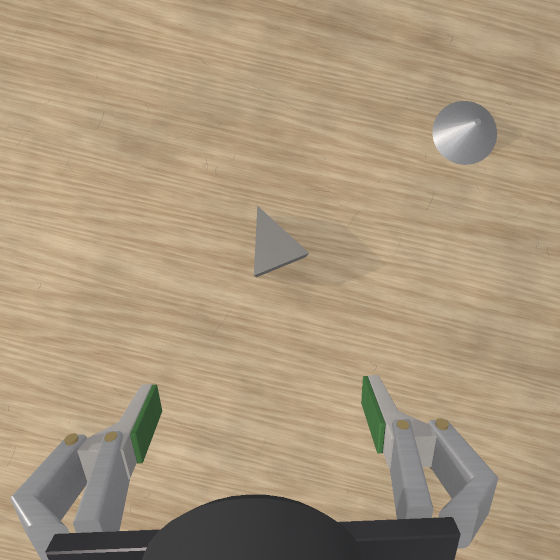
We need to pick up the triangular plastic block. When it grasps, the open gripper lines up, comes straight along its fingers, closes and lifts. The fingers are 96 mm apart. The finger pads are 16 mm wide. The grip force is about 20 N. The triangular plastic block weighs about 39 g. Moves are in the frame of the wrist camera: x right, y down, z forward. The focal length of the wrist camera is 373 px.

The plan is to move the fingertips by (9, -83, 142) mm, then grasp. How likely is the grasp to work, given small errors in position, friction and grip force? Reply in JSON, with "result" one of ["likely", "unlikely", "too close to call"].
{"result": "likely"}
